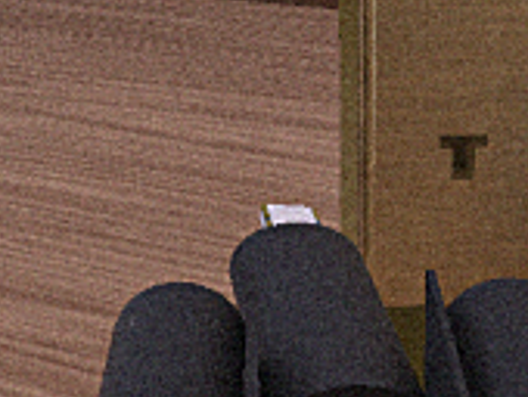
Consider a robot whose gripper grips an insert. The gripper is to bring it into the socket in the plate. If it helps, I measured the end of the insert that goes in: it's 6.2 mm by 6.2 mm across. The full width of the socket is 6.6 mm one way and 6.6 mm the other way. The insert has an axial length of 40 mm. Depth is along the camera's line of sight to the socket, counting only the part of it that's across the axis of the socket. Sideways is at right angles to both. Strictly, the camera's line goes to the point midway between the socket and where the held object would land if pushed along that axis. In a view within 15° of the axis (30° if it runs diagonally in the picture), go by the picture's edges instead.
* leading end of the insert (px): (283, 229)
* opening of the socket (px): (463, 157)
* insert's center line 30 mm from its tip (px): (332, 373)
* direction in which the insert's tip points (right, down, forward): [-0.13, -0.28, 0.95]
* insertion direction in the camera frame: [-0.06, -0.23, 0.97]
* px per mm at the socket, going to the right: 7.3
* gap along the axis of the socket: 28 mm
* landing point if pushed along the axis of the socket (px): (267, 147)
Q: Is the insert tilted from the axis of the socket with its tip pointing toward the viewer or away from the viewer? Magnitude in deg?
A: toward, 4°
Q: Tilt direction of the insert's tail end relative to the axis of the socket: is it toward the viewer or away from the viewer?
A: away
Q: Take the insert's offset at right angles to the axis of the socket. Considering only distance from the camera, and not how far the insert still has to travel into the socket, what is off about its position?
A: It is too close to the camera
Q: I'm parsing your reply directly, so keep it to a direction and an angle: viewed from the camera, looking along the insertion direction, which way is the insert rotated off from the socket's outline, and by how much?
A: clockwise 9°
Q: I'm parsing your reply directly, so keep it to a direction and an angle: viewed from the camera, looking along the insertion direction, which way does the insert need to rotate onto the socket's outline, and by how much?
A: counterclockwise 9°
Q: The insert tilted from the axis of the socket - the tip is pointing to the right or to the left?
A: left
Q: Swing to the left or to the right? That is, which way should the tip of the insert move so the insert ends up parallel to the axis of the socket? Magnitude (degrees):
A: right, 3°
